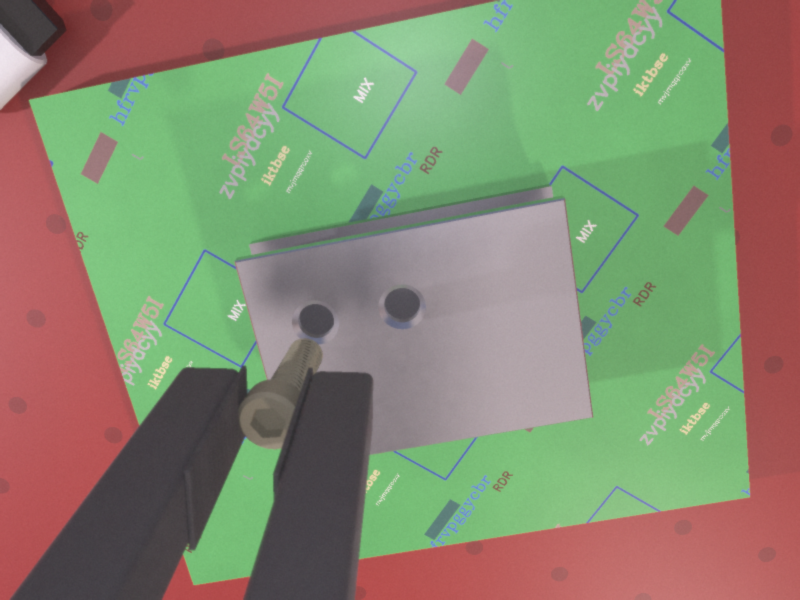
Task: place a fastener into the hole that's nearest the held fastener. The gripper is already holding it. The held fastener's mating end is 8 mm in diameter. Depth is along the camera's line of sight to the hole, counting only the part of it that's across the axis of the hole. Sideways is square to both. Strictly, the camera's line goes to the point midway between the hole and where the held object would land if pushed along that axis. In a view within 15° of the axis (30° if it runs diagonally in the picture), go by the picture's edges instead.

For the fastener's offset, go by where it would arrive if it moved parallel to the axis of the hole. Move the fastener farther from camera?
No
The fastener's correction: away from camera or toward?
Toward the camera.
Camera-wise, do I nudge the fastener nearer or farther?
nearer
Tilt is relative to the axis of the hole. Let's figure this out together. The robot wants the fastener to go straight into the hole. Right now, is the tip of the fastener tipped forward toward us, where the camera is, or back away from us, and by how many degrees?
Forward toward us, 5.3 degrees.
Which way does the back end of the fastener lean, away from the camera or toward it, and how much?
Away from the camera, 5.3 degrees.
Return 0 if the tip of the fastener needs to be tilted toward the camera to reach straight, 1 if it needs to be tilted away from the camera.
1
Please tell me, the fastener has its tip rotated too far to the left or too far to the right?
Too far to the right.
